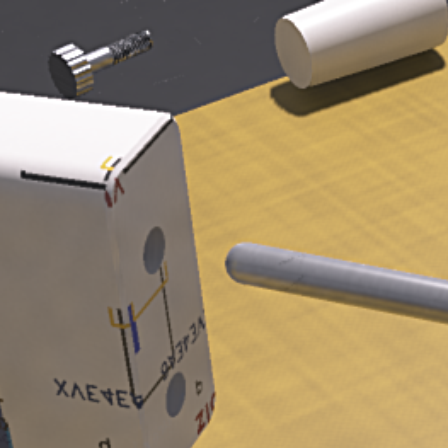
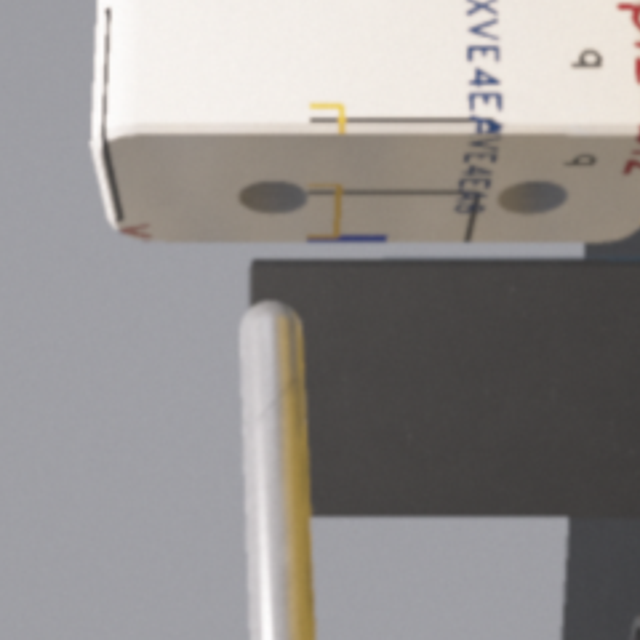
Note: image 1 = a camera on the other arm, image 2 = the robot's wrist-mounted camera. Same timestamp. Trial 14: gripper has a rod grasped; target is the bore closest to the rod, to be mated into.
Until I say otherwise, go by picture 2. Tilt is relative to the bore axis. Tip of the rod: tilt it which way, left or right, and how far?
3° to the right
